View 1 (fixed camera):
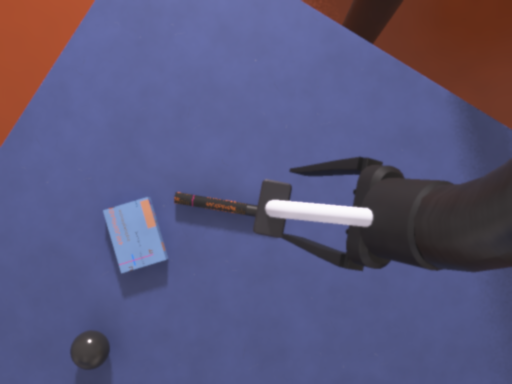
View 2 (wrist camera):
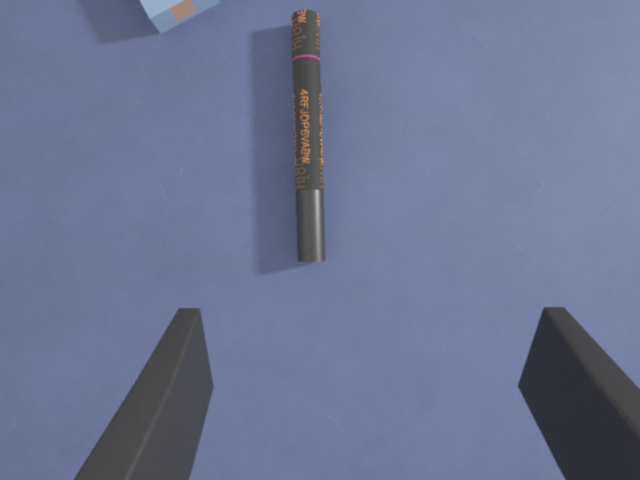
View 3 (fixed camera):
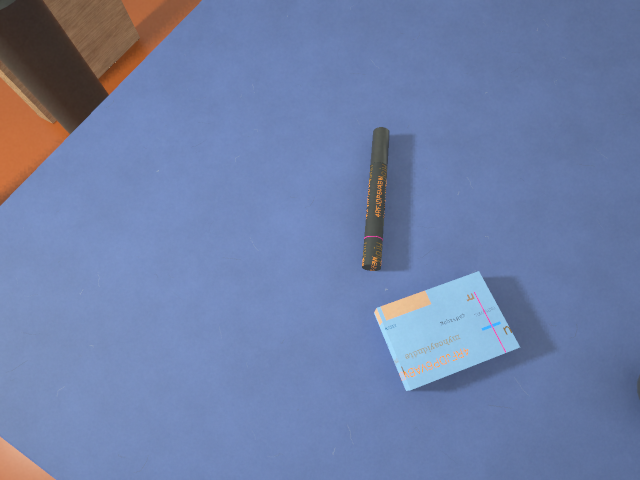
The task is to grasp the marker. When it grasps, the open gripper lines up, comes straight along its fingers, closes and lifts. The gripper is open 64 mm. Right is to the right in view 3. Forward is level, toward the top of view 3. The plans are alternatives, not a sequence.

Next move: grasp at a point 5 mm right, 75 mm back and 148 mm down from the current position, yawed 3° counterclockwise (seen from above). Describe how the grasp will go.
The fingers miss it, and close on air.

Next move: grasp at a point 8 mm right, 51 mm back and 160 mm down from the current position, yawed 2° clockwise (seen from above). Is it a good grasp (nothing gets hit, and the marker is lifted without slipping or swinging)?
Yes

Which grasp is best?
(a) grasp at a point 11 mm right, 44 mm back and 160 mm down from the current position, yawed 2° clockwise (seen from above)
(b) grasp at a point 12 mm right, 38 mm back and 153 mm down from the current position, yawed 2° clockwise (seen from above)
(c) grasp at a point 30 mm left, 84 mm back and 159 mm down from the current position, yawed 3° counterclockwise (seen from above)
(a)

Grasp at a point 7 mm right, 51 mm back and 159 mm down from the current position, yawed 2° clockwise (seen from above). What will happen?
It's held firmly, and lifts cleanly.

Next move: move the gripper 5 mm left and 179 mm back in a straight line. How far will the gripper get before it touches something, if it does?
All the way

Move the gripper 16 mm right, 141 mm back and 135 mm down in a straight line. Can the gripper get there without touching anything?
Yes.

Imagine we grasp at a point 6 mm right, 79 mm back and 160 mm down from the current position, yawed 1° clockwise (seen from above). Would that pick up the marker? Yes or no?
Yes

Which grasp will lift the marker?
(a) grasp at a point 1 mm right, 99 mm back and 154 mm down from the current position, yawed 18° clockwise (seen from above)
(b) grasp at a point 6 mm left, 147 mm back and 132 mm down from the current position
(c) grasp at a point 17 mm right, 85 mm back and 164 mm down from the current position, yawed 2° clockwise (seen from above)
(c)

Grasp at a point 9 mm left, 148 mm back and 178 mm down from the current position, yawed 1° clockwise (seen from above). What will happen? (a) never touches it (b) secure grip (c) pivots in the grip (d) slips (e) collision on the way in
e
